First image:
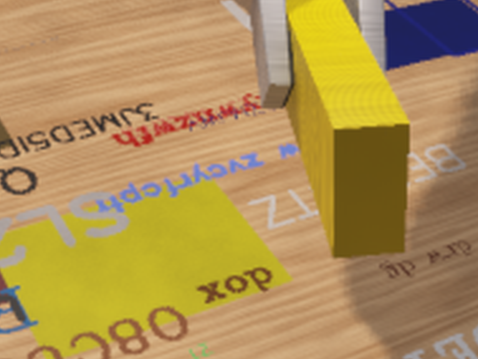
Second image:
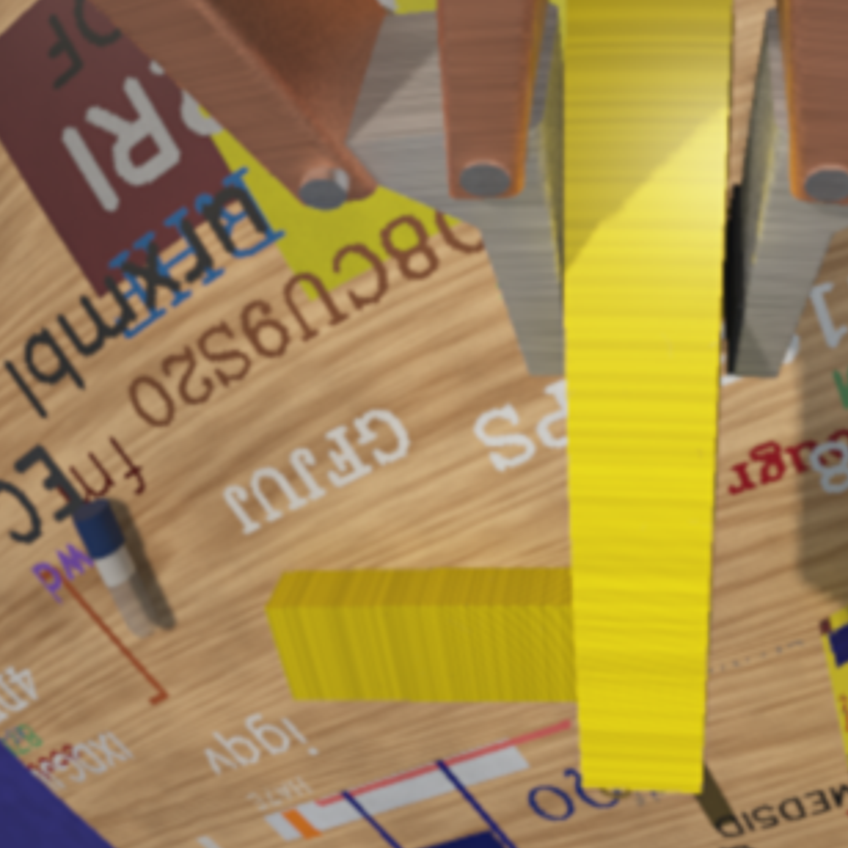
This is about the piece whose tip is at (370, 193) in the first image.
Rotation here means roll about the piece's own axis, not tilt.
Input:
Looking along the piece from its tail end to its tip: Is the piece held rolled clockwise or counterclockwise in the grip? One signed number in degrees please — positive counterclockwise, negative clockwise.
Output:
-5
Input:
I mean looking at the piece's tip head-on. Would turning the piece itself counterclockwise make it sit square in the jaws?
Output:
no
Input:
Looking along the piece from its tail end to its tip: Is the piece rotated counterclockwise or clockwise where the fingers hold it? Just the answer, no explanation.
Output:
clockwise
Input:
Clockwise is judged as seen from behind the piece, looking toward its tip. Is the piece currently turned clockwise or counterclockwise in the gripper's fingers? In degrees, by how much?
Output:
5° clockwise
